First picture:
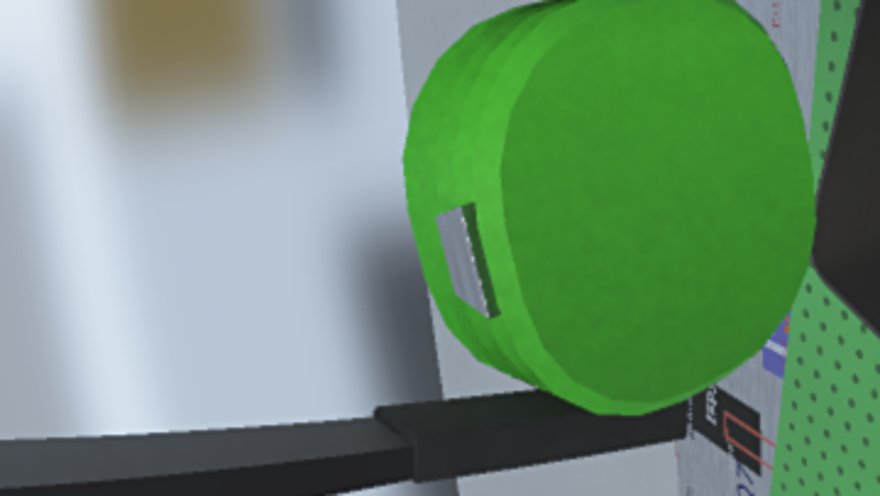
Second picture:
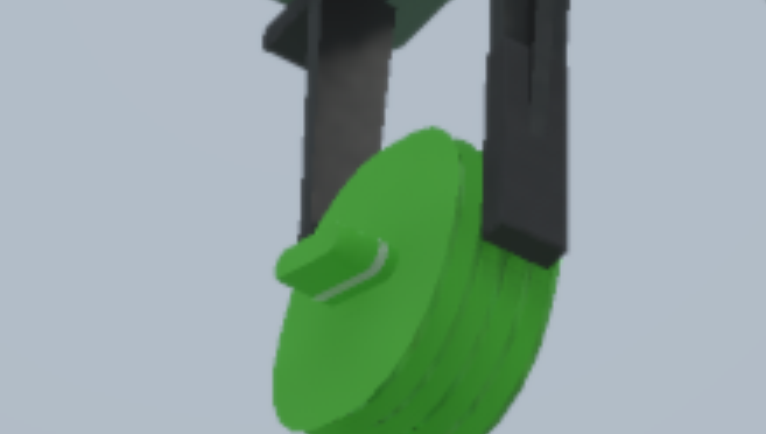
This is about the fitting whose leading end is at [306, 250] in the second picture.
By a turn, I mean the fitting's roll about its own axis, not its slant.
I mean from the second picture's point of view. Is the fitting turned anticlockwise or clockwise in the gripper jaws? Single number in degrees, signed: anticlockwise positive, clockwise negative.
-17
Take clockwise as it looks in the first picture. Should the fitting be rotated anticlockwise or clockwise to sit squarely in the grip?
clockwise
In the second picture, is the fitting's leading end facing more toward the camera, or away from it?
toward
